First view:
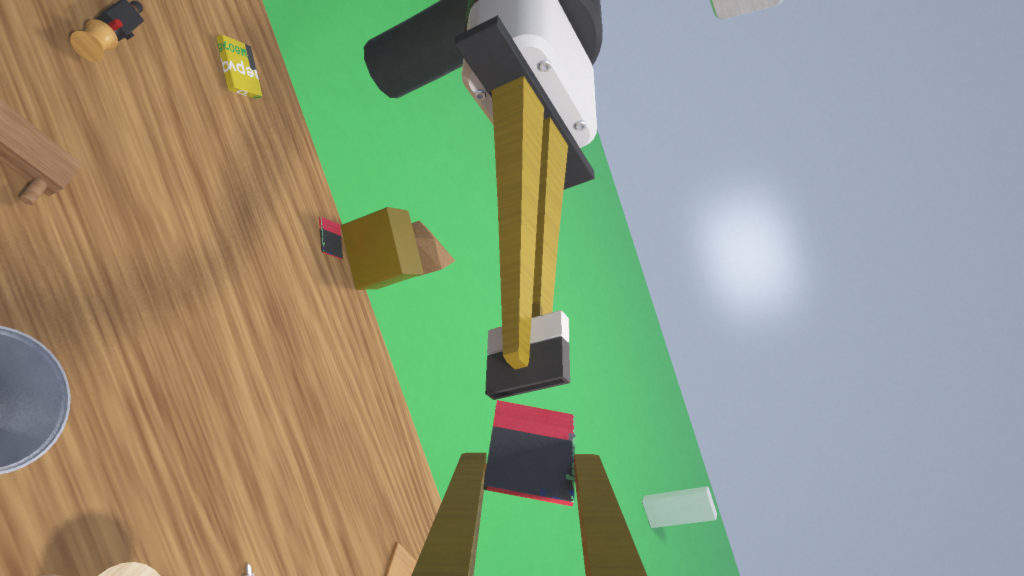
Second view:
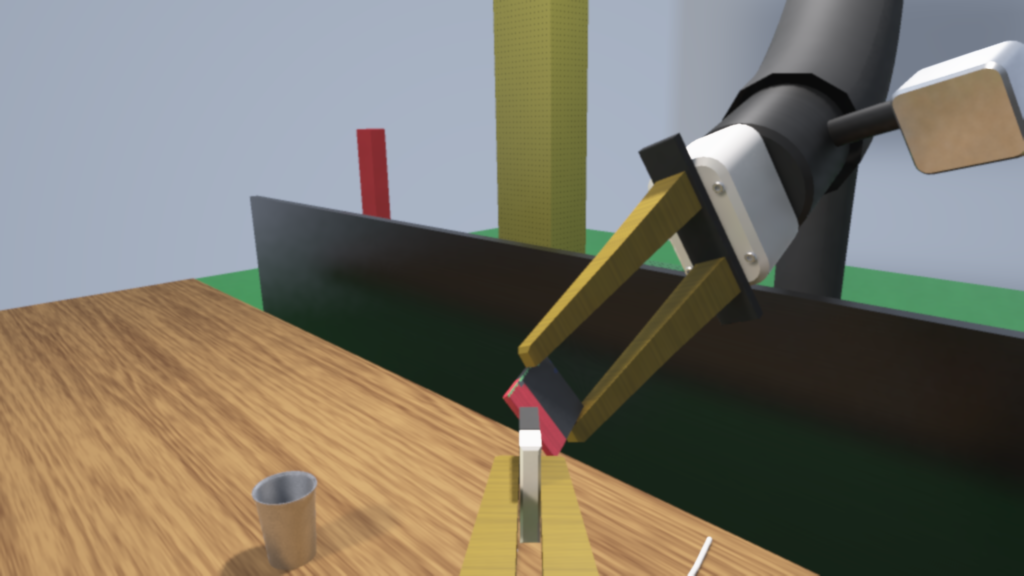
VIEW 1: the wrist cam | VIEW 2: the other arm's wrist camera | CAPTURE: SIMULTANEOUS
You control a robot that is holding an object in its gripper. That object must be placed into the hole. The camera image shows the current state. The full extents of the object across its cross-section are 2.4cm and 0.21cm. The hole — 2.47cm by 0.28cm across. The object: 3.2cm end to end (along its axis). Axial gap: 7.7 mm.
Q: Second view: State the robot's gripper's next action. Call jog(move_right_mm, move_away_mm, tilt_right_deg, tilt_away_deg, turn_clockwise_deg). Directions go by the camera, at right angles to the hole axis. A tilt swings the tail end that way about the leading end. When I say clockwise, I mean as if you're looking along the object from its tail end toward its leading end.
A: jog(-0.5, 3.2, -21, 6, -38)
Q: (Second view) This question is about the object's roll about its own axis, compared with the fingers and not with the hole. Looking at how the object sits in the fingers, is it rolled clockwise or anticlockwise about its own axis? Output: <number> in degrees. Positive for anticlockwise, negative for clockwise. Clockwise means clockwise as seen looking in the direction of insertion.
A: -10
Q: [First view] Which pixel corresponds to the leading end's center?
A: (535, 409)
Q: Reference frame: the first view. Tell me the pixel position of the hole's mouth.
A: (527, 388)
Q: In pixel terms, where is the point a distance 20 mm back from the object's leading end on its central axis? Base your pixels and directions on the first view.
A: (531, 460)
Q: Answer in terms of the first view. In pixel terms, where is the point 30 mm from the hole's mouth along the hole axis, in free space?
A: (526, 484)
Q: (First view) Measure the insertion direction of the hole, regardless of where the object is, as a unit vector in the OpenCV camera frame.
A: [0.02, -0.83, 0.56]
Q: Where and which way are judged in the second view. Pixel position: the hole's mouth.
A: (528, 451)
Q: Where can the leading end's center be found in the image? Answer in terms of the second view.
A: (529, 428)
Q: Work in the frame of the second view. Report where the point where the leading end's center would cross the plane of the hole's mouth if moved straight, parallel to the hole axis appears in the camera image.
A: (529, 440)
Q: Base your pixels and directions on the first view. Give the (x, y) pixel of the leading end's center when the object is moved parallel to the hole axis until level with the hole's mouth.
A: (535, 386)
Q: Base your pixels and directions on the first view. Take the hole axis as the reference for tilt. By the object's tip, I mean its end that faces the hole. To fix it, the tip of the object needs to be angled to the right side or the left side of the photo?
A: It needs to be angled to the left side.
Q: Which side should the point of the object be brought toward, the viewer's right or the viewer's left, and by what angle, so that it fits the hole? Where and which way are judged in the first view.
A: The viewer's left, 4°
